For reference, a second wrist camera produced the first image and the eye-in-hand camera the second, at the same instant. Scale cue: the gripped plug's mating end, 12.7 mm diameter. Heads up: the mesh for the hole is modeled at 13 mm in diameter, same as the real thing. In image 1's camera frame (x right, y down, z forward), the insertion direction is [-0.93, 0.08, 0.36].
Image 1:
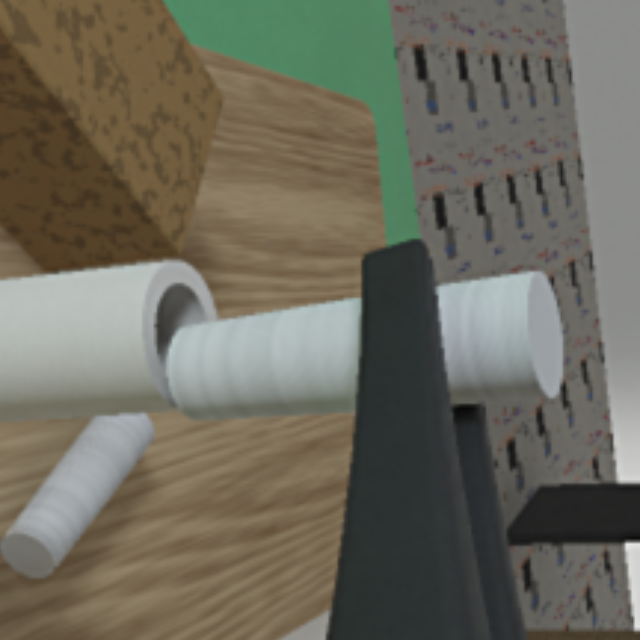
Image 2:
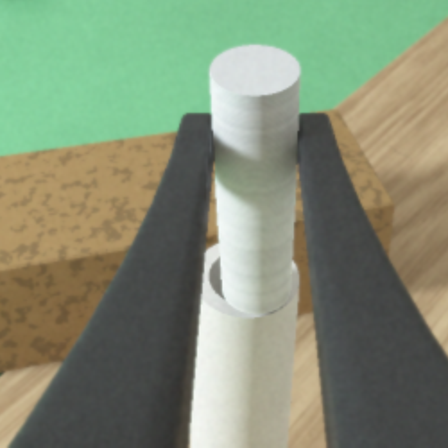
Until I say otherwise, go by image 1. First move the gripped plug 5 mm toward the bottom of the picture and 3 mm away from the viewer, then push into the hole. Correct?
Not yet. That move goes the wrong way. Shift the gripped plug 5 mm toward the top of the picture and 3 mm away from the viewer. Then slide it straight in.
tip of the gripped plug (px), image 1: (194, 373)
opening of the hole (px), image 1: (183, 335)
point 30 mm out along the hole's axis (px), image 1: (414, 314)
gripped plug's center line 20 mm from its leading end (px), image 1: (346, 356)
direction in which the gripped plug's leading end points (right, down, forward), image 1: [-0.92, 0.11, 0.39]
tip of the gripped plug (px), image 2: (256, 287)
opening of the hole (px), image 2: (246, 276)
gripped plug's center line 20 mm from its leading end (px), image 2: (255, 192)
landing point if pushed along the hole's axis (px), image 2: (255, 300)
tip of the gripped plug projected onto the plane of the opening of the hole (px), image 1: (173, 374)
